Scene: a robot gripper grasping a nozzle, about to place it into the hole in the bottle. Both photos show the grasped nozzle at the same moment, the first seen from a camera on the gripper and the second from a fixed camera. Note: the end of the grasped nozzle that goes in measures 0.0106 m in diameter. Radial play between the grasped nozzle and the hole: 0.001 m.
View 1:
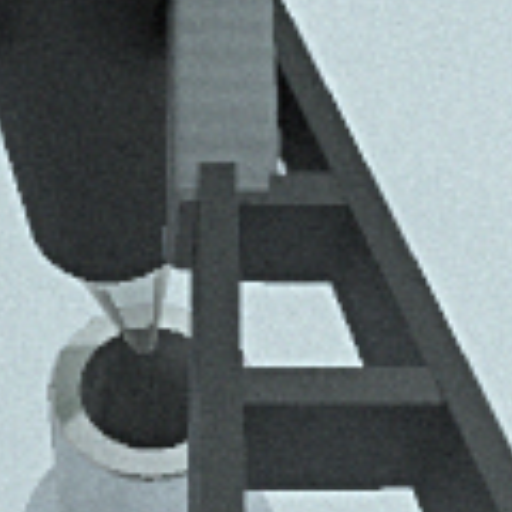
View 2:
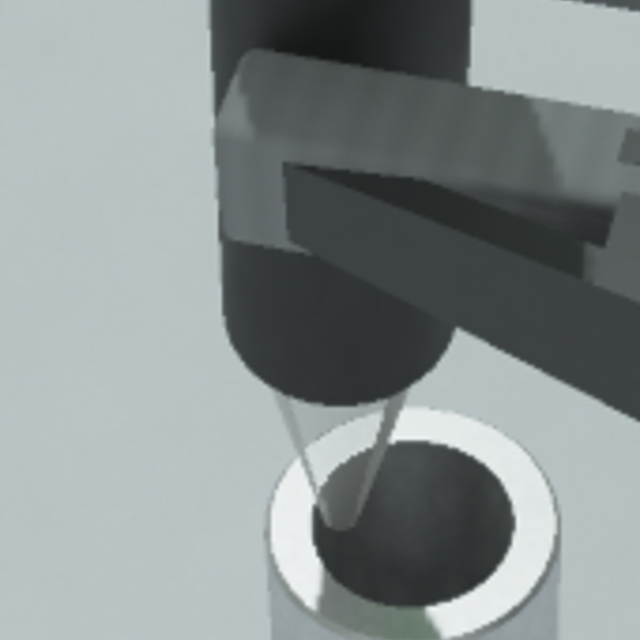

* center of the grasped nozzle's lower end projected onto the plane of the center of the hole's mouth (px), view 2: (340, 518)
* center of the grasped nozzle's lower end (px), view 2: (340, 515)

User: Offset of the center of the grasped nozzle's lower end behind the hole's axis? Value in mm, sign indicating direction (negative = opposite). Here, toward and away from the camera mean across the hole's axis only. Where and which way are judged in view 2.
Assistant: +0.6

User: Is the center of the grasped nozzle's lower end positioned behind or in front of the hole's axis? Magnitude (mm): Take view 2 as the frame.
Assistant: 0.6 mm behind
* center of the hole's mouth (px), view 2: (412, 522)

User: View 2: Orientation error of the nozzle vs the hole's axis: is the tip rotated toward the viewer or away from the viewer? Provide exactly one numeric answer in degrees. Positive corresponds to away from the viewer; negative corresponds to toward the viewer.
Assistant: +6
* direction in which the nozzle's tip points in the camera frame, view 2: [-0.02, 0.58, 0.82]
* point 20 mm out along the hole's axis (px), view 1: (152, 269)
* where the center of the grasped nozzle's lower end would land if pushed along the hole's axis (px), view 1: (143, 345)
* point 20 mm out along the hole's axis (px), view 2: (407, 318)
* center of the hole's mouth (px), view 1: (150, 387)
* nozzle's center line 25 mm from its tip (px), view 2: (340, 295)
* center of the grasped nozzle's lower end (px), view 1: (143, 343)
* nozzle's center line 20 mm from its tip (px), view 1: (118, 234)

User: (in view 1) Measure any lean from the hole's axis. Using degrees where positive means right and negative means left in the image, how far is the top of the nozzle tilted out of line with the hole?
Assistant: -6°

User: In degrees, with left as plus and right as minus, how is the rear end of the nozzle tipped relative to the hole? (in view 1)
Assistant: +6°
